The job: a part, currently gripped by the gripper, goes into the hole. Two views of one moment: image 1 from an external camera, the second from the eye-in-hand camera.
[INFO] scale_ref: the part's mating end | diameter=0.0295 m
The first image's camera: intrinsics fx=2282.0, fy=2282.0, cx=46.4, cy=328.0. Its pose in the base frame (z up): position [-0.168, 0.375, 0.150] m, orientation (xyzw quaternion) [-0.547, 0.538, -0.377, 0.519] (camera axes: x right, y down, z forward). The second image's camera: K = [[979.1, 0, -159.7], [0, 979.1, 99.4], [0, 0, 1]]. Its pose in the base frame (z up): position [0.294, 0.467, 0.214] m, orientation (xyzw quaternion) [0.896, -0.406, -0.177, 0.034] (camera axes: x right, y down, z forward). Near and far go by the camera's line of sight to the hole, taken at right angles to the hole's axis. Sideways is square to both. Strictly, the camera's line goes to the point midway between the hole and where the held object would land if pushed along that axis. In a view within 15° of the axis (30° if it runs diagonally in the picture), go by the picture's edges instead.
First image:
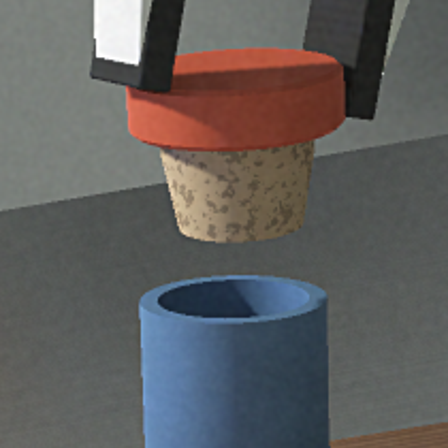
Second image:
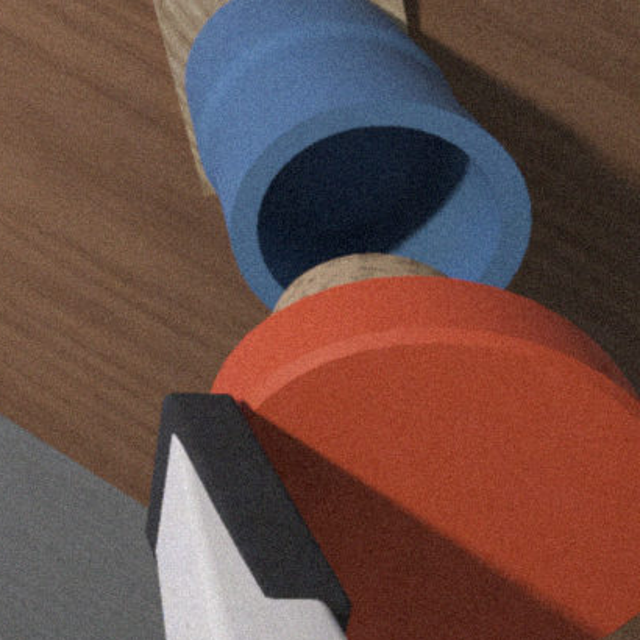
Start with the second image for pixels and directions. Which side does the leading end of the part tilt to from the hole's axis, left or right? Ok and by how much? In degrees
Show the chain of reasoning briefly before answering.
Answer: Leading end at (372, 338)
30 mm back along its center line: (432, 509)
If it were straight, that would be at (447, 506)
The difference has a component of 15.1 px left
At about 11.11 px/mm, that's 15.1 / 11.11 = 1.4 mm
Its back end leans asin(1.4 / 30) = 3° that way, so its leading end points right
=> Right, 3°
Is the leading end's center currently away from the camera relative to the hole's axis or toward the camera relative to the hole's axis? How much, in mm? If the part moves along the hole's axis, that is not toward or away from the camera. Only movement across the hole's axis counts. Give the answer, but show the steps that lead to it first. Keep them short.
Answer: The second image: leading end at (372, 338), hole at (374, 227)
The first image: leading end at (241, 225), hole at (233, 298)
Let g be the gap along the axis, d the offset away from the second image's camera, and s the offset to the right in the second image
s ≈ -6.2 mm
In the second image it looks 12.2 mm out along the axis: 0.48 g + 0.88 d + 0.04 s = 12.2
In the first image it looks 14.1 mm out along the axis: 0.97 g - 0.11 d + 0.23 s = 14.1
Solving: g = 16.6 mm, d = 5.1 mm
=> Away, 5.1 mm
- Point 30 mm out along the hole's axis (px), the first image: (229, 150)
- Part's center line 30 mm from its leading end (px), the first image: (234, 73)
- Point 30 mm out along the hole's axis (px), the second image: (442, 349)
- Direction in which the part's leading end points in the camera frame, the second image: [0.29, -0.34, 0.89]
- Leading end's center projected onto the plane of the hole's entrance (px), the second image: (343, 273)
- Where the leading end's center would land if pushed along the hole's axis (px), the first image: (243, 308)
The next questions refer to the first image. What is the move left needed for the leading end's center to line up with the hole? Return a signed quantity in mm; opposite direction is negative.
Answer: 1.9
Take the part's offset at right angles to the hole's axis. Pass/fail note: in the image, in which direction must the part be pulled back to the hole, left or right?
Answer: Left
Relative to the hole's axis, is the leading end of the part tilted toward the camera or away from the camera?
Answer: Away
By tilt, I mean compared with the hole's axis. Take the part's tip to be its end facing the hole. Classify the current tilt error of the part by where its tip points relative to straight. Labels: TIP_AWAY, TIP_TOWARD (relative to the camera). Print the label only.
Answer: TIP_AWAY
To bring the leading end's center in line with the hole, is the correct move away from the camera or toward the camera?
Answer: Away
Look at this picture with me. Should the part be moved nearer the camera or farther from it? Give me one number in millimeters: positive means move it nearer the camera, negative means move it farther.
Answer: -7.8 mm
